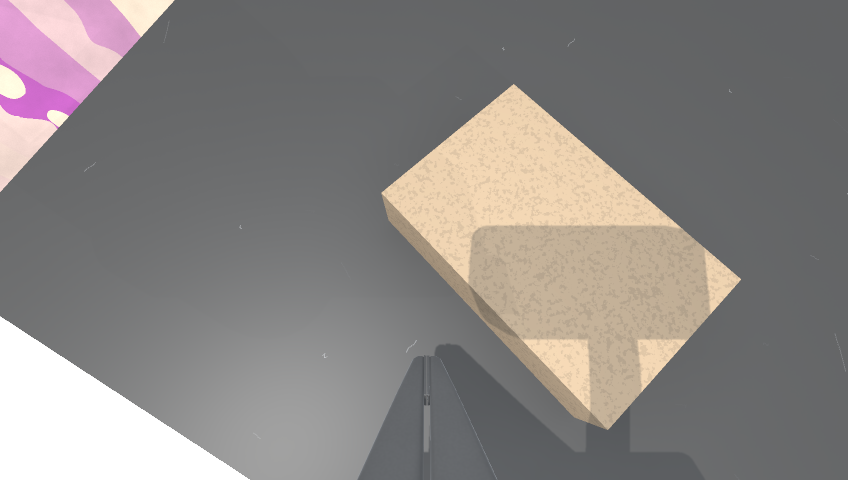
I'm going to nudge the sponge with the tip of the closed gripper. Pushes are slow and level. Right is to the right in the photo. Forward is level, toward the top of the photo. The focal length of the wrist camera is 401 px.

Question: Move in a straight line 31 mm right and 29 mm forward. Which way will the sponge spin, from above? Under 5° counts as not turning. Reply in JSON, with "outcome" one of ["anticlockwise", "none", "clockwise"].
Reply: {"outcome": "none"}
